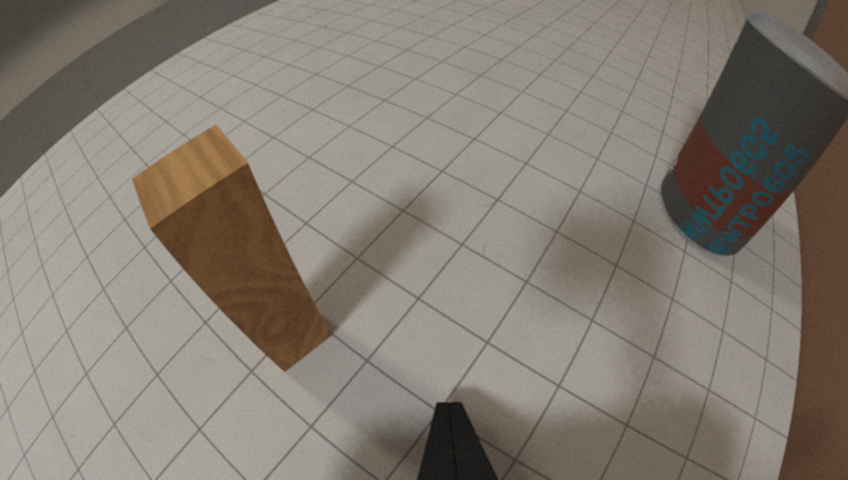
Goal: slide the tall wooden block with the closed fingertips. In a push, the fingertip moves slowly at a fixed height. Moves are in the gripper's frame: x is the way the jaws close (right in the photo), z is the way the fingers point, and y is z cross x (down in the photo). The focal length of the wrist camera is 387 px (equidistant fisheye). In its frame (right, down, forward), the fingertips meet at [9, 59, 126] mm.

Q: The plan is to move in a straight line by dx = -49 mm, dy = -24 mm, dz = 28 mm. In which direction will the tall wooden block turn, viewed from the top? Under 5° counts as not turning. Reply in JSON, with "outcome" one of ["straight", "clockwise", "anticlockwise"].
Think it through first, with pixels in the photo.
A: The push goes from [448, 408] to [320, 311].
In the photo, it goes mostly left.
The center of mass is at [252, 279]. Projected to the push's height, it's at [286, 326].
The push's line passes above the center of mass.
Pushing left, above the center of mass, turns it counterclockwise.
Answer: {"outcome": "anticlockwise"}
